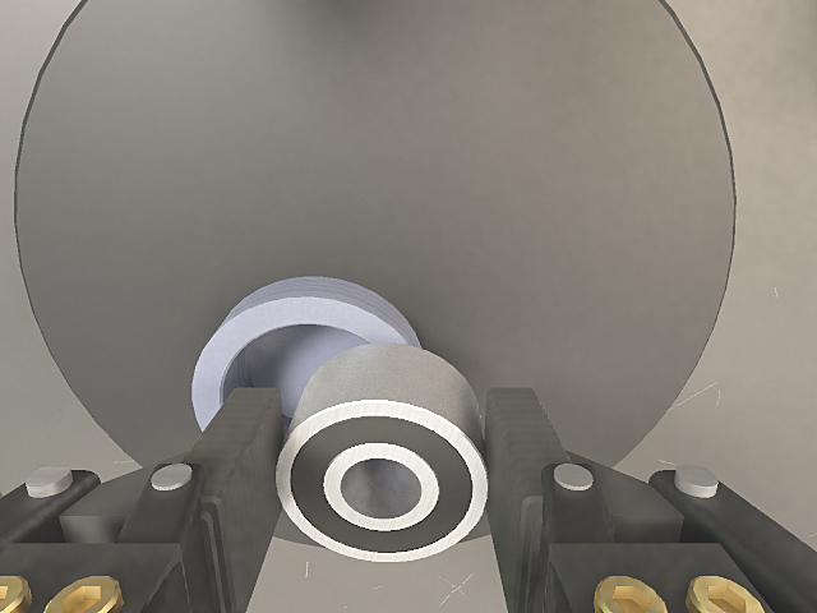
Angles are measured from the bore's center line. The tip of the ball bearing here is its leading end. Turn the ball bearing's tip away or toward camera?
away

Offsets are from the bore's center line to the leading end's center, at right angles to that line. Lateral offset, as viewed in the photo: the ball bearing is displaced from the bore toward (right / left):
Right

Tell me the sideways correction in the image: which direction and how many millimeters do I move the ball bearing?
Left, 15.8 mm

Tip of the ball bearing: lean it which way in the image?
Left

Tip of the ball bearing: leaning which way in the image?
Right

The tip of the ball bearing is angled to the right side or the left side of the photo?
It is angled to the right side.
